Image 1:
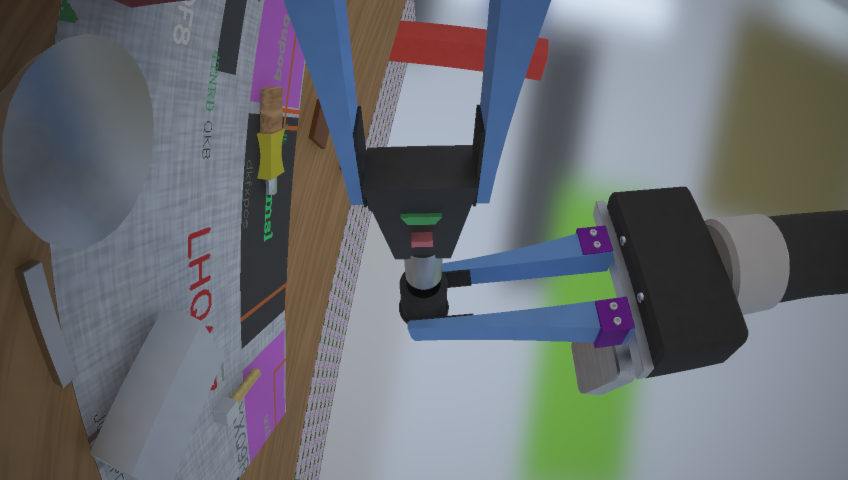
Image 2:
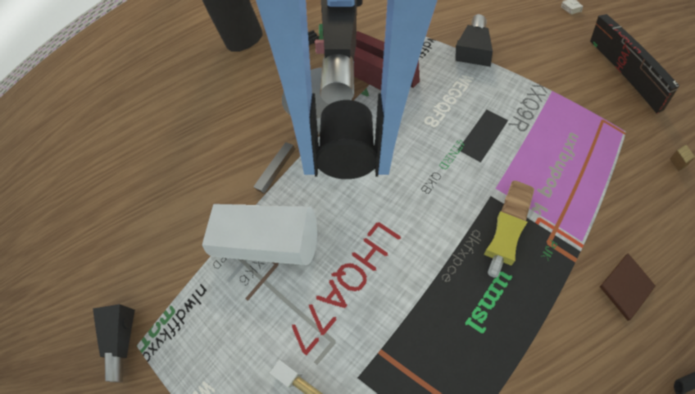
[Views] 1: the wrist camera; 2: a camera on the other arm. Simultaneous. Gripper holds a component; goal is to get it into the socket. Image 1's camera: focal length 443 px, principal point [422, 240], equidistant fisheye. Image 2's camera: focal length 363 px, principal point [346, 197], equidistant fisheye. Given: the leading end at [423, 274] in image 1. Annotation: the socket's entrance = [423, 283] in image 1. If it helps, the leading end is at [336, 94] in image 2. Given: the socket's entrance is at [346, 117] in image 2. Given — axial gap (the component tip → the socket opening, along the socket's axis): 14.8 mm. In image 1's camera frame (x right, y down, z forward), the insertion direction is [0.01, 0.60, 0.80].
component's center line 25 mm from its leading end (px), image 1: [422, 240]
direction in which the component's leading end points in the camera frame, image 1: [0.02, 0.60, 0.80]
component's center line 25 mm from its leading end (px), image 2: [337, 62]
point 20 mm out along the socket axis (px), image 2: [346, 87]
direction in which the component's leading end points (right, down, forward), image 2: [0.00, 0.86, -0.51]
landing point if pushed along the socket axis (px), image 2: [336, 117]
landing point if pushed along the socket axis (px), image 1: [423, 291]

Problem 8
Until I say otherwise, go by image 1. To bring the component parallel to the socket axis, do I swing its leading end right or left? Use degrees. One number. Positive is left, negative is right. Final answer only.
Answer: 1

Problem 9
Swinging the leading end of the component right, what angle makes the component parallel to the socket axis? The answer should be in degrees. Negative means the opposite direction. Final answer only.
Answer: -1

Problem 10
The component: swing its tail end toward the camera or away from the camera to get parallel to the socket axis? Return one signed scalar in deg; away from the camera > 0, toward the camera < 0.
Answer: 0

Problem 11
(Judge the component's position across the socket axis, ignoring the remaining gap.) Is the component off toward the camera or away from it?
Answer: toward

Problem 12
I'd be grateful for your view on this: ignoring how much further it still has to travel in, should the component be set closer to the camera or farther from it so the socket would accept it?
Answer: farther

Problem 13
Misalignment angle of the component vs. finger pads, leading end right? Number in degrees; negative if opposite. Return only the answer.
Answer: 1

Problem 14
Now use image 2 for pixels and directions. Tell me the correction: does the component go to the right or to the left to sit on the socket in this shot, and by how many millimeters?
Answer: To the right, 5 millimeters

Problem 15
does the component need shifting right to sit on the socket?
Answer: yes
